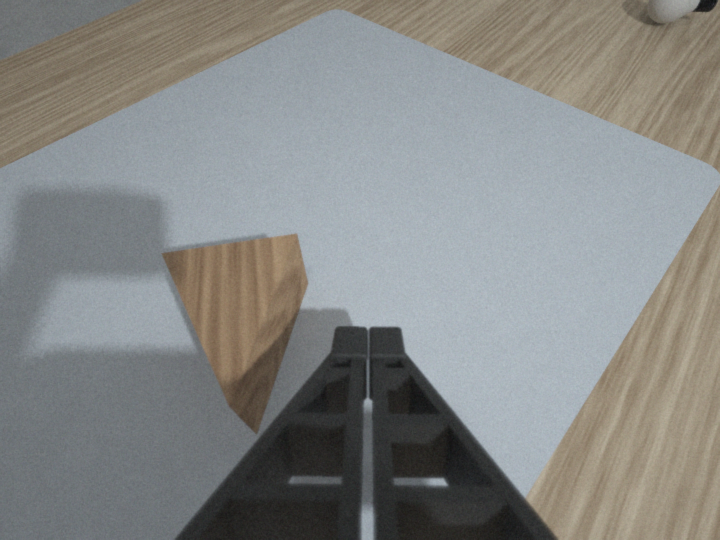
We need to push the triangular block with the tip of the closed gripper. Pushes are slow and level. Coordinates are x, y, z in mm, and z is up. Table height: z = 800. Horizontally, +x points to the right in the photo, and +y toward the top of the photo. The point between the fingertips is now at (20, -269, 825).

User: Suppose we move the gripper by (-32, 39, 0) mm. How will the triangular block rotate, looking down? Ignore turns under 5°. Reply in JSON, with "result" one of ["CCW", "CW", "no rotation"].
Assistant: {"result": "CCW"}
